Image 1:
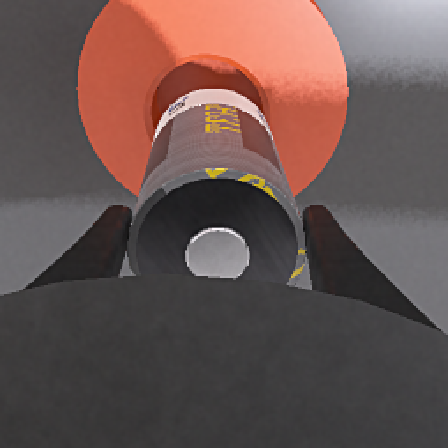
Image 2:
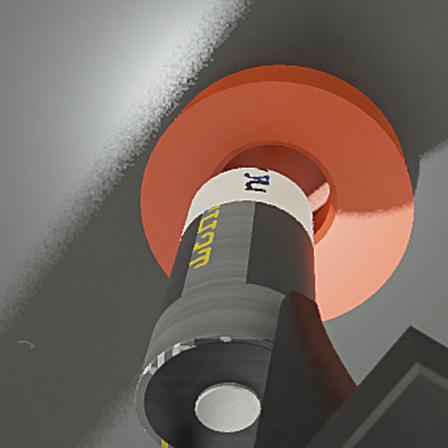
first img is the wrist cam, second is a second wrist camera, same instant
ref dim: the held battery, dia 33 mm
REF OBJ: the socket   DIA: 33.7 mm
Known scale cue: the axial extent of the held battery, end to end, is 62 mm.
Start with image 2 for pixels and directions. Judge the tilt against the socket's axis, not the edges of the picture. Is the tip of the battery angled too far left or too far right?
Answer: Too far left
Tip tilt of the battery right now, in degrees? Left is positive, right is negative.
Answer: +5°
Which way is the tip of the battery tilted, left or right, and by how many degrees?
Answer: Left, 5 degrees
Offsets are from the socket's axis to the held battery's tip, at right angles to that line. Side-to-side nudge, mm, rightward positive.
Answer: 4.1 mm
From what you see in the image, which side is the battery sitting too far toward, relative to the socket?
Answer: The left
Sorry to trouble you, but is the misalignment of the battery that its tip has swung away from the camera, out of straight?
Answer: No
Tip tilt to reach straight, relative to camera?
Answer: 5° away from the camera.
